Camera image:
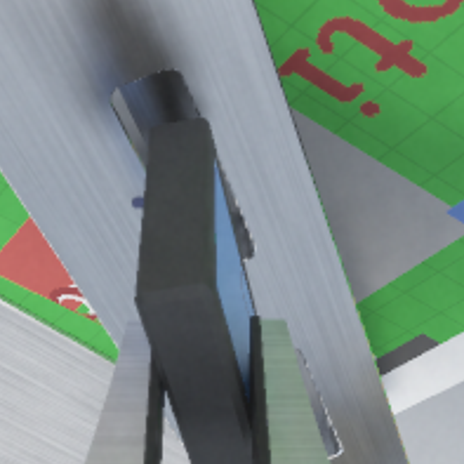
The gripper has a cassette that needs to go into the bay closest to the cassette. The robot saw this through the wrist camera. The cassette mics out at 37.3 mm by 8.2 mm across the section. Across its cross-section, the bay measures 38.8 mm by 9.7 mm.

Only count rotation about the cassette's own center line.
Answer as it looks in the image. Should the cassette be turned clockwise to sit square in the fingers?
yes
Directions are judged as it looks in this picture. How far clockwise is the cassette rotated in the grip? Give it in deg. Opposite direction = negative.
-12.0
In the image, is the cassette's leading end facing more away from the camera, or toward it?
away
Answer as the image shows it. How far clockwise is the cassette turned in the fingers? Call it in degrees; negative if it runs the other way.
-12.0
